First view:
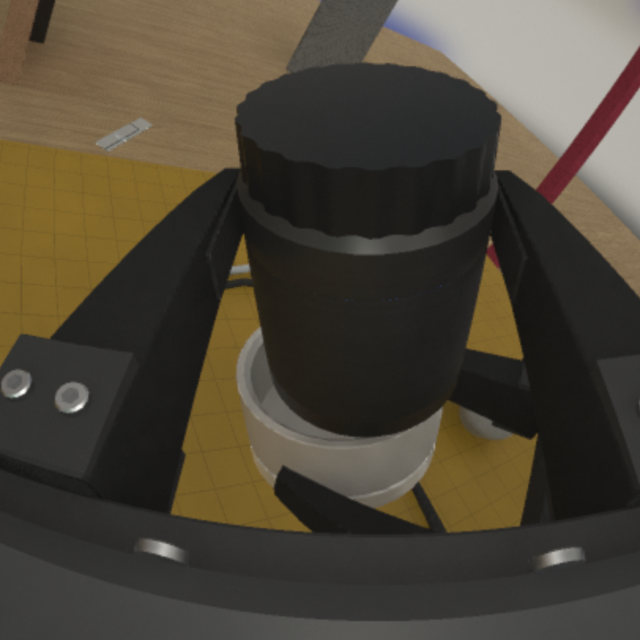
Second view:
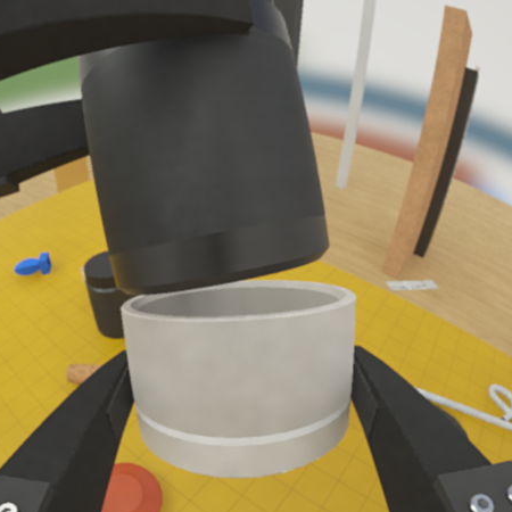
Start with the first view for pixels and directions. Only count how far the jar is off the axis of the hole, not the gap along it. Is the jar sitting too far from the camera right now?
No

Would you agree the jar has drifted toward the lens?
Yes

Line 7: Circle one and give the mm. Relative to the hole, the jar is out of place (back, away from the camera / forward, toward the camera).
Forward, toward the camera, 5.8 mm

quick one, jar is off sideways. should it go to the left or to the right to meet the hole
to the left

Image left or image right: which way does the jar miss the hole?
Image right

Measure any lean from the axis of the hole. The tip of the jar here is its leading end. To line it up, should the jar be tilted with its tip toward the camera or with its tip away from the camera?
Tilt it 8° with its tip toward the camera.

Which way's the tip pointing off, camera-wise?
Away from the camera.

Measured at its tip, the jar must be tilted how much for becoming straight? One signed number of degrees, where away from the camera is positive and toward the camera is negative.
-8°
